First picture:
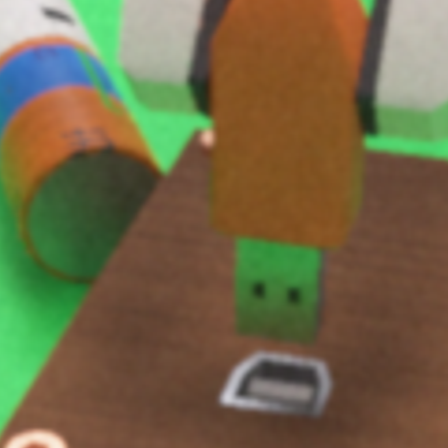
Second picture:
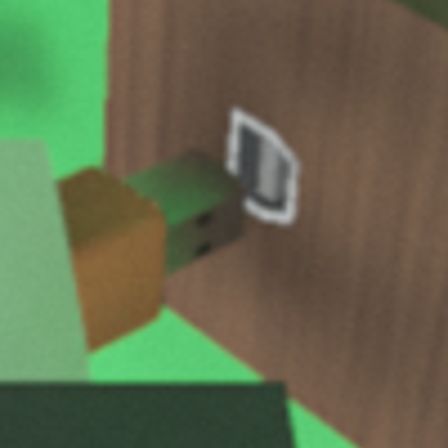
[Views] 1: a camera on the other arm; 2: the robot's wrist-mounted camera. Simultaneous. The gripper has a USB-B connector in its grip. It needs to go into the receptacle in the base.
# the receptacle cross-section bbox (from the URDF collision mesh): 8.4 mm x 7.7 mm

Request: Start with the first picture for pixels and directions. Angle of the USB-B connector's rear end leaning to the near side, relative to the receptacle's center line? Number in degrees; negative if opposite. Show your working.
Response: Tip at (282, 322)
30 mm back along its center line: (293, 43)
If it were straight, that would be at (285, 46)
The difference has a component of 2.8 px to the far side
At about 4.28 px/mm, that's 2.8 / 4.28 = 0.7 mm
Its rear end leans asin(0.7 / 30) = 1° that way, so its tip points to the near side
So: -1
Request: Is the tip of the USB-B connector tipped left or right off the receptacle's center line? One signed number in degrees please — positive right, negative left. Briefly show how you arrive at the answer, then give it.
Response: Tip at (282, 322)
30 mm back along its center line: (293, 43)
If it were straight, that would be at (285, 46)
The difference has a component of 7.6 px right
At about 11.08 px/mm, that's 7.6 / 11.08 = 0.7 mm
Its rear end leans asin(0.7 / 30) = 1° that way, so its tip points left
So: -1
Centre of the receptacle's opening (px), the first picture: (280, 383)
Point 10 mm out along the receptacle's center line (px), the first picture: (282, 300)
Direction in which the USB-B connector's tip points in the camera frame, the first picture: [0.00, 0.81, 0.58]
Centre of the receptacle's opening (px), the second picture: (262, 171)
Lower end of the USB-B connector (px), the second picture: (220, 196)
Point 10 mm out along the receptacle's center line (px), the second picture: (186, 204)
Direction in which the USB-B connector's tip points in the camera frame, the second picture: [0.79, -0.38, 0.49]
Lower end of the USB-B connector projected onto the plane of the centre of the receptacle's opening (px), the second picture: (270, 175)
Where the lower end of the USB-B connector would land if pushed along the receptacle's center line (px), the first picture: (281, 376)
